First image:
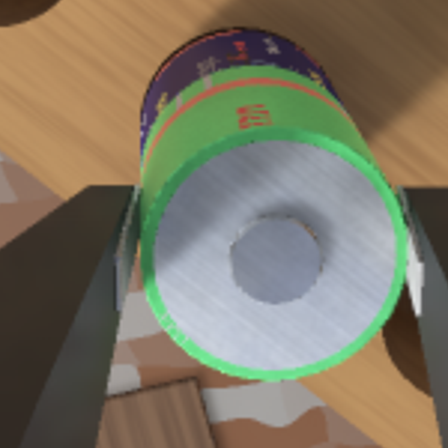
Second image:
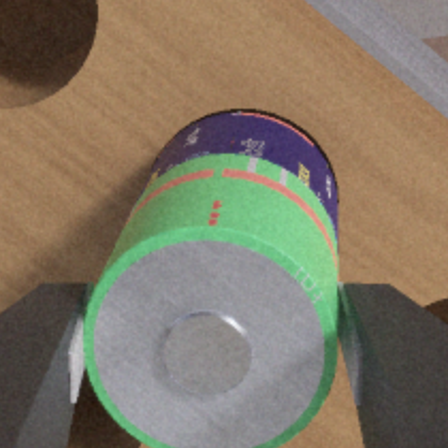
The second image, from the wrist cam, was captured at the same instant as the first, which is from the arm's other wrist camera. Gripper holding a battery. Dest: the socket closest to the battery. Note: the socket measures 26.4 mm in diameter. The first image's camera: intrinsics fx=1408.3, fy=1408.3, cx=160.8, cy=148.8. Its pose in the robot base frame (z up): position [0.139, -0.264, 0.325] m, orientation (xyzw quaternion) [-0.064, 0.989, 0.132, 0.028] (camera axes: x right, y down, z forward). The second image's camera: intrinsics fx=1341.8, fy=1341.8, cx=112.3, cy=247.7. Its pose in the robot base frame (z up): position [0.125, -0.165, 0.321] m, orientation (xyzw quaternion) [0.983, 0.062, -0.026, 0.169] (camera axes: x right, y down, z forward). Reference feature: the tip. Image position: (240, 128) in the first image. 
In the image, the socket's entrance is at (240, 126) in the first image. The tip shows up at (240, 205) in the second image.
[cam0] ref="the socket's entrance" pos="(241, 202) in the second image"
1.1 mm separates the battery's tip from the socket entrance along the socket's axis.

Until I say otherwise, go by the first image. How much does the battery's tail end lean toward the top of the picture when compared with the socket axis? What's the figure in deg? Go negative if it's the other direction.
-0.3
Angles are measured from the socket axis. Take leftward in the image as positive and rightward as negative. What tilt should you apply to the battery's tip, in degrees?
-4.9°
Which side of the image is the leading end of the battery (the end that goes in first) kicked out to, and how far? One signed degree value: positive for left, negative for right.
4.9°
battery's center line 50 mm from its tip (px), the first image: (275, 257)
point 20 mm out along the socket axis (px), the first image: (236, 167)
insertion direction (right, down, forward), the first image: [0.07, -0.26, 0.96]
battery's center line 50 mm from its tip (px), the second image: (207, 349)
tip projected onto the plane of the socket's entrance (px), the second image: (240, 202)
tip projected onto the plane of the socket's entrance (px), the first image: (240, 126)
